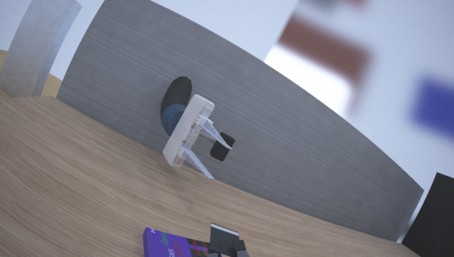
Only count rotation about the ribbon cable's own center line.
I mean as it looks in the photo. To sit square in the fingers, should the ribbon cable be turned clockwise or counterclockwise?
Counterclockwise

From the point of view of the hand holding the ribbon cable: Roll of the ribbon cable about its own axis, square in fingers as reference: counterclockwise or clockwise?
Clockwise
